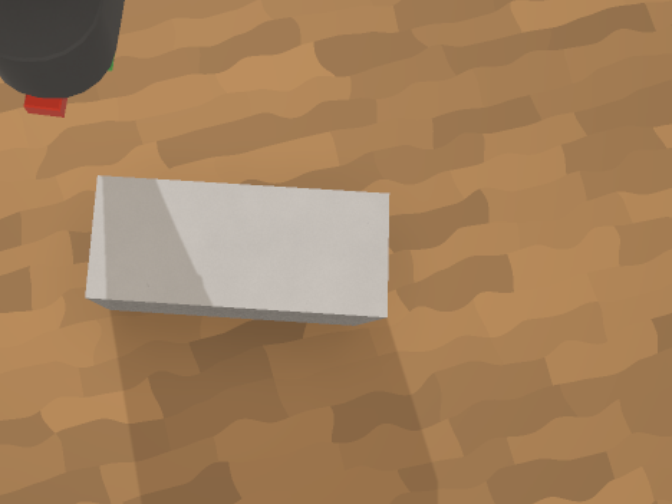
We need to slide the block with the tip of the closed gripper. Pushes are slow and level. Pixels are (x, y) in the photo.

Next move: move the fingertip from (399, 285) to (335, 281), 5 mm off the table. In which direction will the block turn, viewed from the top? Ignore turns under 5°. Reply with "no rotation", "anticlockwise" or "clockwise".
no rotation
